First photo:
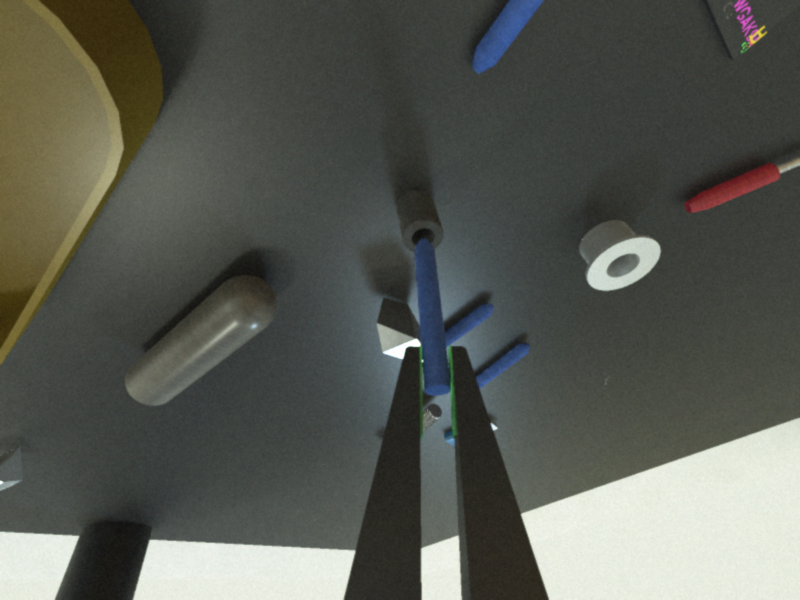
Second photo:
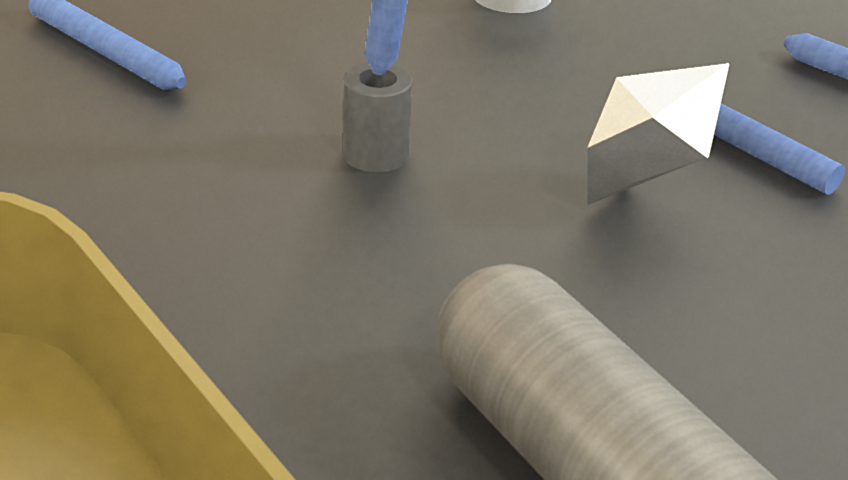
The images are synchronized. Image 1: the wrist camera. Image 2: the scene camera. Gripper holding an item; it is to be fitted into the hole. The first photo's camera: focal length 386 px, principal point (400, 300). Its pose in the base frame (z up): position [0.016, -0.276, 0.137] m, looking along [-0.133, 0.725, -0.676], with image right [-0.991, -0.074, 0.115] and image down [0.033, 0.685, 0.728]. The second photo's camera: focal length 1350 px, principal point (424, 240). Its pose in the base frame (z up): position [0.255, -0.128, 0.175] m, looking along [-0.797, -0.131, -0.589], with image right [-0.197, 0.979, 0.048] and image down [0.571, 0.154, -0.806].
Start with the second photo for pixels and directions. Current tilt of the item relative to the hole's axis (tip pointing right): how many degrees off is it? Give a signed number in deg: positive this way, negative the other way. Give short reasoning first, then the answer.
Tip at (378, 71)
10 mm back along its center line: (384, 34)
If it were straight, that would be at (379, 32)
The difference has a component of 4.8 px right
At about 4.43 px/mm, that's 4.8 / 4.43 = 1.1 mm
Its back end leans asin(1.1 / 10) = 6° that way, so its tip points left
So: -6
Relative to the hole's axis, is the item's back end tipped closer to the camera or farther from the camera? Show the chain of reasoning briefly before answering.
Tip at (378, 71)
10 mm back along its center line: (384, 34)
If it were straight, that would be at (379, 32)
The difference has a component of 2.0 px closer to the camera
At about 2.07 px/mm, that's 2.0 / 2.07 = 1.0 mm
Its back end leans asin(1.0 / 10) = 6° that way, so its tip points farther from the camera
So: closer
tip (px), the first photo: (423, 241)
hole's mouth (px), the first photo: (423, 237)
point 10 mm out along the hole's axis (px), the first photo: (427, 254)
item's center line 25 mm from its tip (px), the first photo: (428, 293)
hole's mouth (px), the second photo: (377, 78)
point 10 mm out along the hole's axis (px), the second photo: (379, 39)
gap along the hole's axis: 2.0 mm
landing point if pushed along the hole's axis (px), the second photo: (378, 78)
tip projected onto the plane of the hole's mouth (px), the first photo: (422, 237)
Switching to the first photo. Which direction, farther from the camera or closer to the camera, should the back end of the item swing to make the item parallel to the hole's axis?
closer
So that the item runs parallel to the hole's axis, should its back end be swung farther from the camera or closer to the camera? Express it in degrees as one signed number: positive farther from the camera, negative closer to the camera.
-6
